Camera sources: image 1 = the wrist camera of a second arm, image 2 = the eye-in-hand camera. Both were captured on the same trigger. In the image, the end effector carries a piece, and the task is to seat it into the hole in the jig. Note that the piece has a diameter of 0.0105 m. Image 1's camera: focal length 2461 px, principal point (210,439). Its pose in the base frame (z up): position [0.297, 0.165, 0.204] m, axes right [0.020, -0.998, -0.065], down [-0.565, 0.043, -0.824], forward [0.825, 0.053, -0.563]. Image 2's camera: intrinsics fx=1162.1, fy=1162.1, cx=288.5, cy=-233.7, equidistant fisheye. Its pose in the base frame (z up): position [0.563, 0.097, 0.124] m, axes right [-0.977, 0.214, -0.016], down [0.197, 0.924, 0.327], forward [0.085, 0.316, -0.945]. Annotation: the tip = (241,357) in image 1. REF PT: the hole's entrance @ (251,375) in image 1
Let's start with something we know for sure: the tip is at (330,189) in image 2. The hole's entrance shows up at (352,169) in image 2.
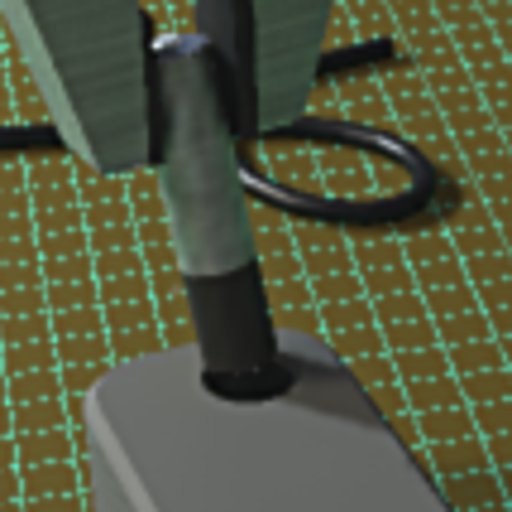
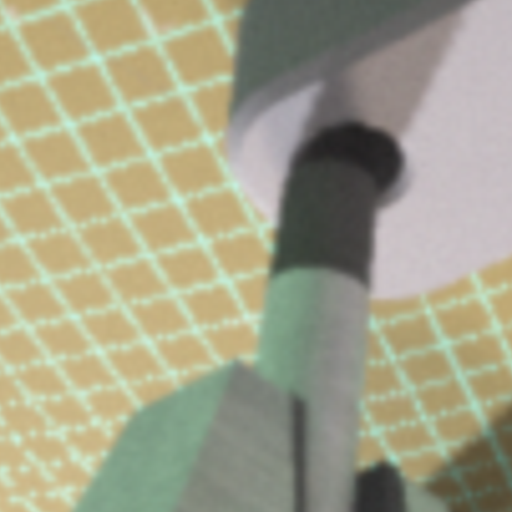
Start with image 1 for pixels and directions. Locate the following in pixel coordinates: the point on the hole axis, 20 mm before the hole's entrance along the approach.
(242,244)

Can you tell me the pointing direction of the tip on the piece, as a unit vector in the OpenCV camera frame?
[0.22, 0.87, 0.44]

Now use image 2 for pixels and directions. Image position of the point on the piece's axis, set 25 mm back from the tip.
(307,386)

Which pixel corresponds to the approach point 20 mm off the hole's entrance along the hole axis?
(358,299)

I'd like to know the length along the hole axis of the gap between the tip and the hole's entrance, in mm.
1 mm

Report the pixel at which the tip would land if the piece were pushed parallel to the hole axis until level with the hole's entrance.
(330,182)

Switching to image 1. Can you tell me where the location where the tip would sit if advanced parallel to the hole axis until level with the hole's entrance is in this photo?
(241,364)

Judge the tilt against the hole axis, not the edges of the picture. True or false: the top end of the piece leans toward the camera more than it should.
False

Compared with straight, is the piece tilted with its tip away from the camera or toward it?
It's tilted with its tip toward the camera.

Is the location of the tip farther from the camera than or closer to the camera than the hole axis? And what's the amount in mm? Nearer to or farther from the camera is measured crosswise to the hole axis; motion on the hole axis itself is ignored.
Farther, 3 mm

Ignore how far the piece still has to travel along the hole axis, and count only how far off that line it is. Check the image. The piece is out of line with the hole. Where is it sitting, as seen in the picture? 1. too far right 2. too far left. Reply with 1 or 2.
2

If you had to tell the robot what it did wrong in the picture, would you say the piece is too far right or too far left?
I'd say it's too far left.
